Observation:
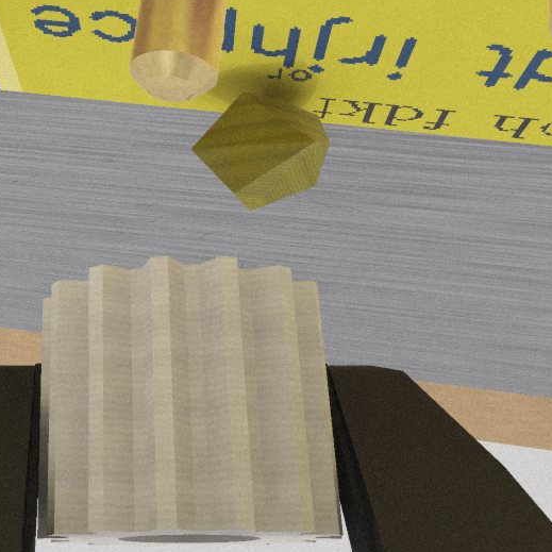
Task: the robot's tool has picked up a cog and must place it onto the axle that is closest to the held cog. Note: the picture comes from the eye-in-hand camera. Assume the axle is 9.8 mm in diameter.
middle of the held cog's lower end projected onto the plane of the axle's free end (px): (210, 63)

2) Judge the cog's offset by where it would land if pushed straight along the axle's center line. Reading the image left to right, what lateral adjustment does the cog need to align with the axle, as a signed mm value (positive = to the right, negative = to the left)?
-3.7 mm

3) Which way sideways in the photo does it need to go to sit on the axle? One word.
left
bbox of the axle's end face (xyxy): [144, 76, 197, 102]

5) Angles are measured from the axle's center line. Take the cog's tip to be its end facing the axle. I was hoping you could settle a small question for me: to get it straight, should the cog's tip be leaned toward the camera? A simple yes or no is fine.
Yes

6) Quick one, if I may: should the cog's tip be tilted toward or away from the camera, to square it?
Toward

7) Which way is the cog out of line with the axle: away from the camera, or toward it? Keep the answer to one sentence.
It is out of line toward the camera.

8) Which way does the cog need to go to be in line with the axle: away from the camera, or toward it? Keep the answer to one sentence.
It needs to go away from the camera.
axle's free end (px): (170, 89)
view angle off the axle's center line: 62.0°
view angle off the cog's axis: 73.3°

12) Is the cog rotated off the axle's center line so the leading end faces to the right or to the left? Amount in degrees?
left, 9.2°

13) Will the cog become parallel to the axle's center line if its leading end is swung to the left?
no
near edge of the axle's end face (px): (172, 76)
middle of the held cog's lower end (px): (179, 301)
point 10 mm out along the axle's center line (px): (158, 173)
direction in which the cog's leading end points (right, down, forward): [0.00, -0.91, 0.42]
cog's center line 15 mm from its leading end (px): (186, 471)
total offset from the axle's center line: 7.6 mm
